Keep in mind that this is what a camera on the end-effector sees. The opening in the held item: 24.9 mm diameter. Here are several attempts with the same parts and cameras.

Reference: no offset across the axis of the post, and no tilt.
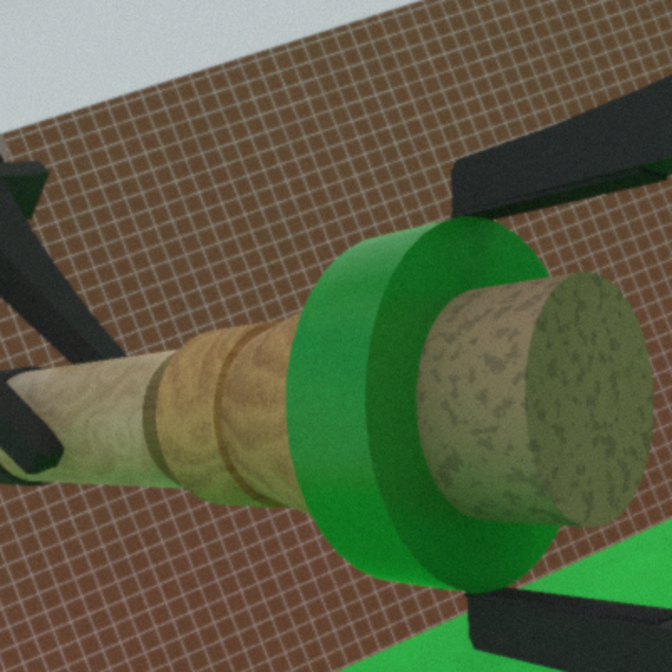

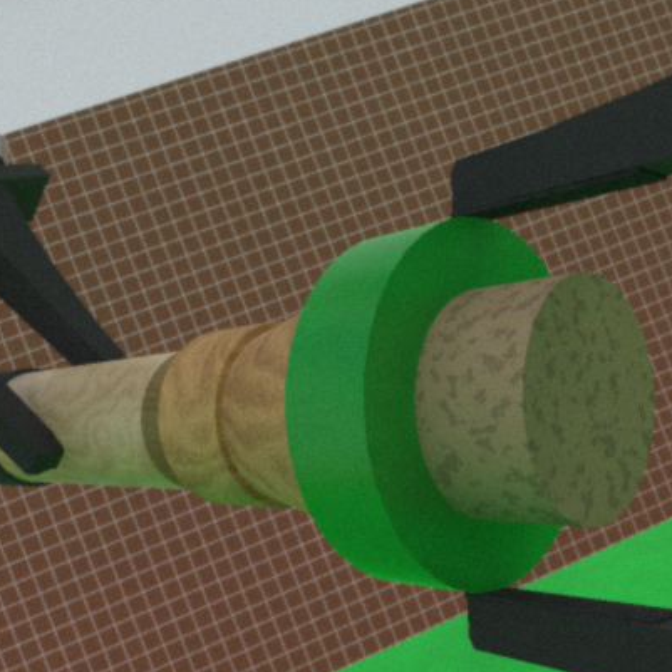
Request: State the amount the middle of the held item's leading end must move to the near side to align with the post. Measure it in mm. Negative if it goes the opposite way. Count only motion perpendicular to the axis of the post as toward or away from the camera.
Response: 0.0
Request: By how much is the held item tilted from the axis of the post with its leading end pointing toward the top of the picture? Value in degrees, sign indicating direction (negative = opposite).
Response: 0
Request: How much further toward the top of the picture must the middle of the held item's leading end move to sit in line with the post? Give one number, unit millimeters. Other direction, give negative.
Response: -0.1
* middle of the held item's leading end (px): (226, 417)
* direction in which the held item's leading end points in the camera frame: [-0.59, 0.01, 0.81]
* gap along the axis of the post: 7.4 mm

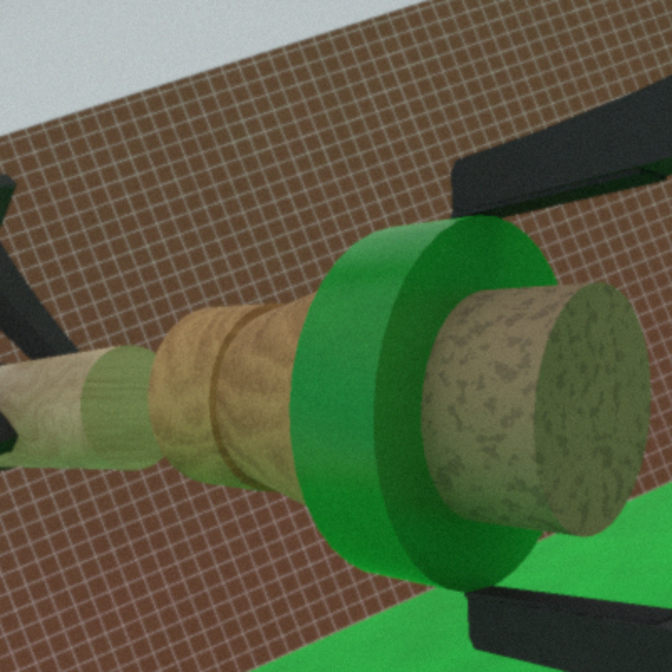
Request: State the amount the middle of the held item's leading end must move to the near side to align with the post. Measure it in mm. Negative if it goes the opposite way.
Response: -4.9
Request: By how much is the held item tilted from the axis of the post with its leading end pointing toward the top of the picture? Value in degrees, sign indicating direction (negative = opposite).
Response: 5
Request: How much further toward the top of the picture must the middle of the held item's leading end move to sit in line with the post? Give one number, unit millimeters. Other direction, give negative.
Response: -1.1
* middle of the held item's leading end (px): (214, 395)
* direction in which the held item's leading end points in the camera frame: [-0.64, -0.06, 0.77]
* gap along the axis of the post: 29.5 mm

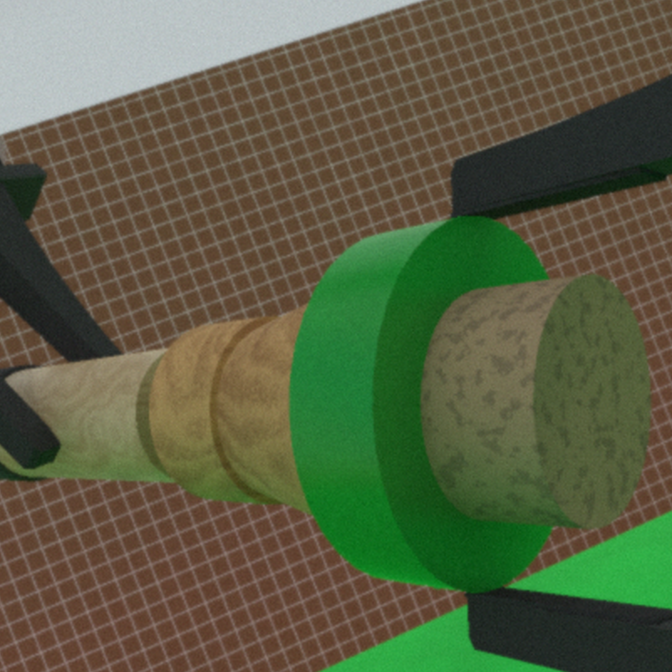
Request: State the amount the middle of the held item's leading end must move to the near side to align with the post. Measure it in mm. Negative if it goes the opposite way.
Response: -3.6
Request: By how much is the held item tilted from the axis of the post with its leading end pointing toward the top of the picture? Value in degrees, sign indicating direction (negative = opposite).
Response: 1
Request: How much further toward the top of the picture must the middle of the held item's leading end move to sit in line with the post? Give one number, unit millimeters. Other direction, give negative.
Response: -0.2
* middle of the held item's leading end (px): (215, 412)
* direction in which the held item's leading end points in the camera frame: [-0.63, 0.00, 0.78]
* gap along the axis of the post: 10.7 mm
